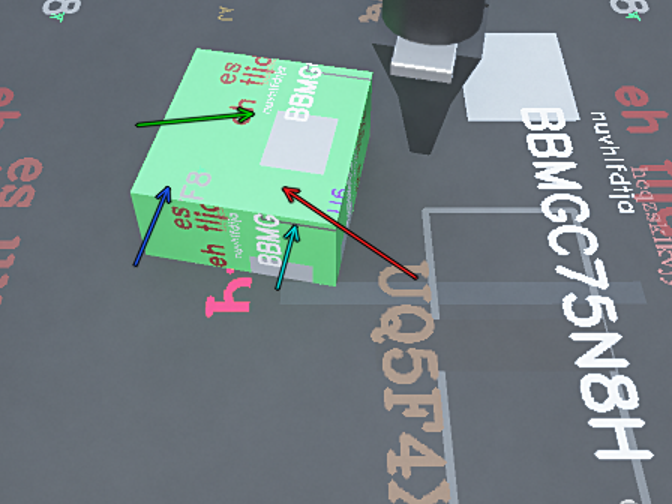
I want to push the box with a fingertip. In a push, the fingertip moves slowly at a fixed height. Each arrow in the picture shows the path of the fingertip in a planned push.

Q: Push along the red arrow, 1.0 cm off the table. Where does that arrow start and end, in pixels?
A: From [415, 277] to [284, 189]

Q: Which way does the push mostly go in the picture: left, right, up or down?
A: left

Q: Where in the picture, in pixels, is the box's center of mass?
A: [262, 160]

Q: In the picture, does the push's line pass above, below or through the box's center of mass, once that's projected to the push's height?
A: Through it

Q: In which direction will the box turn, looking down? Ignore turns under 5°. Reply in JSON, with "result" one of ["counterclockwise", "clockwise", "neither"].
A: {"result": "neither"}
